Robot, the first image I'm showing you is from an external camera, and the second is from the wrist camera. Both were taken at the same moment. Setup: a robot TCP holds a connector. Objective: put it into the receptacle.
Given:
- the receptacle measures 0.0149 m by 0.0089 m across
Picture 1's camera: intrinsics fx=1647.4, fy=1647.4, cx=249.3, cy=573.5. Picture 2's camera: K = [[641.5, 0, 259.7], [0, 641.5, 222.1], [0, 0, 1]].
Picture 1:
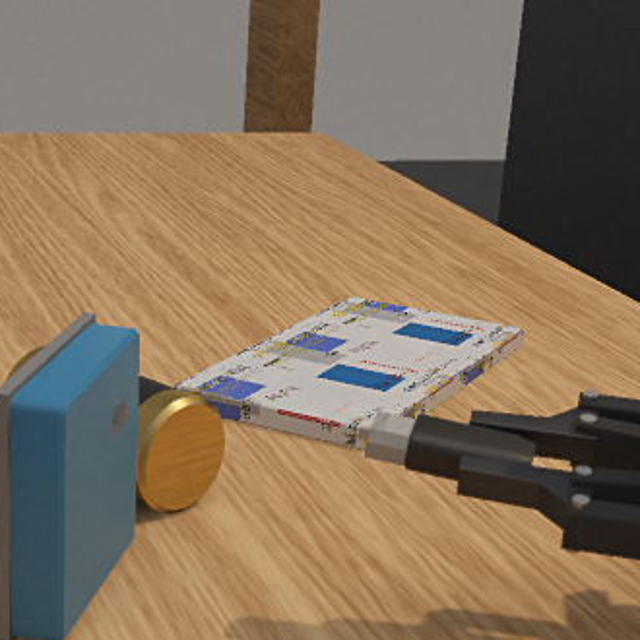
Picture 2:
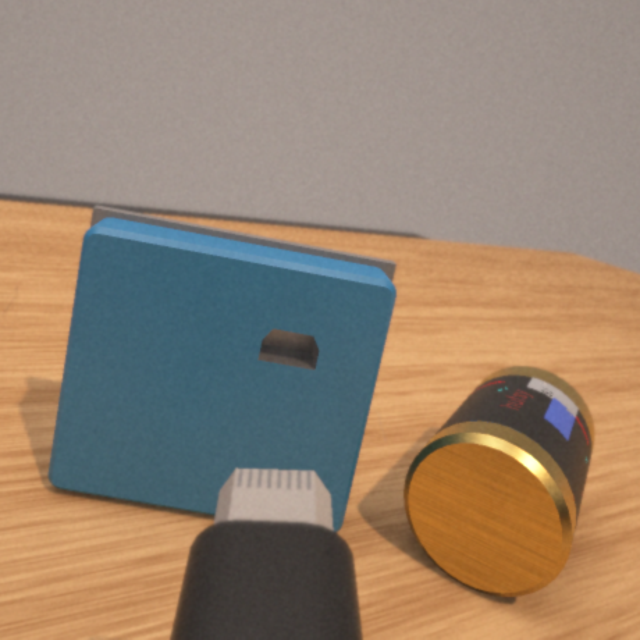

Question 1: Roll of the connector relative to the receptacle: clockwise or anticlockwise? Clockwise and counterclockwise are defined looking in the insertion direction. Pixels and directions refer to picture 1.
anticlockwise
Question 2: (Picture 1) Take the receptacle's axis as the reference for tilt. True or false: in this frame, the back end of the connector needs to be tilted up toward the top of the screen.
True
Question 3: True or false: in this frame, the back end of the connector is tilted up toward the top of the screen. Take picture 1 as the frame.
False
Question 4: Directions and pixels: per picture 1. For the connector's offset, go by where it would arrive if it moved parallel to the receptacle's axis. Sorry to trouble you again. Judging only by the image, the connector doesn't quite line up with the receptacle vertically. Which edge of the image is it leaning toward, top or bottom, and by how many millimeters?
Top, 4 mm
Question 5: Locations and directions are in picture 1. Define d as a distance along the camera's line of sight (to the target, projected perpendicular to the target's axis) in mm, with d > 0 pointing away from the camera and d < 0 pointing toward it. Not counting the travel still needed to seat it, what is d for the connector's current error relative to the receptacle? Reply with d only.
-10
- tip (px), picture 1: x=371, y=431
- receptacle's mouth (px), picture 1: x=119, y=417
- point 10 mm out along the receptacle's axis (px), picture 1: x=151, y=421
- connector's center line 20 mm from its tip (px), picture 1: x=439, y=447
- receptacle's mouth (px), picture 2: x=290, y=348
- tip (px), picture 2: x=274, y=497
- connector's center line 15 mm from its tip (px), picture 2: x=270, y=587
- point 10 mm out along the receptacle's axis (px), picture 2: x=292, y=364
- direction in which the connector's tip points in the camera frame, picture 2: [0.06, -0.25, 0.97]
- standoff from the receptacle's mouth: 77 mm
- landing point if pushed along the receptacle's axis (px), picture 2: x=266, y=315
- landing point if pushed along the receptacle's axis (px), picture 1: x=112, y=401
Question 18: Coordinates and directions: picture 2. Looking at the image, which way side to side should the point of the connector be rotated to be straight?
Left
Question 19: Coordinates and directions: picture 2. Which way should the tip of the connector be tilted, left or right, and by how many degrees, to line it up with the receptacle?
Left, 4.1 degrees
